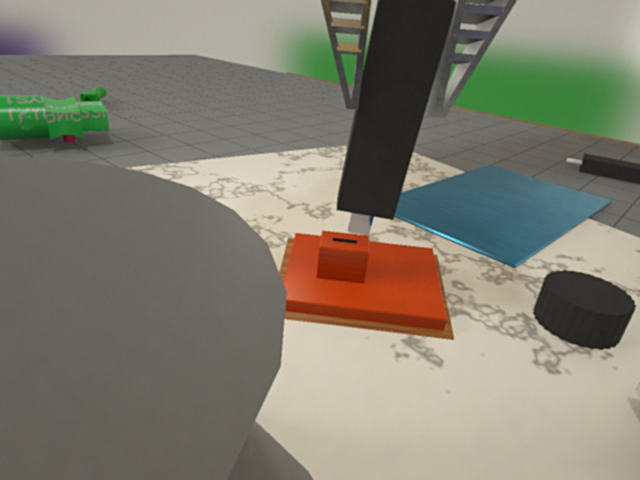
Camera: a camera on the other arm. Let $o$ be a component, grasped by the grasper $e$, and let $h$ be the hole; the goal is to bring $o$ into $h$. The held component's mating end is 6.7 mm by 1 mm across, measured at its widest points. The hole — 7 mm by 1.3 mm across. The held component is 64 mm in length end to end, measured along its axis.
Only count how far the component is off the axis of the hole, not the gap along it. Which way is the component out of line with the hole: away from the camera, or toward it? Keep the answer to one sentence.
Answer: It is out of line away from the camera.
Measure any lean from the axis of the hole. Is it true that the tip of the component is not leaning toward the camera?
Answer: No
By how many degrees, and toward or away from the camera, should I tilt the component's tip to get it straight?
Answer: 2 degrees, away from the camera.
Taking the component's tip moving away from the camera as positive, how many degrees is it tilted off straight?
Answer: -2°
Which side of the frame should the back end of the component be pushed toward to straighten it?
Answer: Left
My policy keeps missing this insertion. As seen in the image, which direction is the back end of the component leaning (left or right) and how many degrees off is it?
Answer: Right, 5 degrees
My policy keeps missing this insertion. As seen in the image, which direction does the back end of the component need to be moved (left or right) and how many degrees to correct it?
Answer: Left, 5 degrees
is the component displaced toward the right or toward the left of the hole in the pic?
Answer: toward the right
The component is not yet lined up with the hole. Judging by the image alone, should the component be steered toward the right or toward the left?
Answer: Toward the left
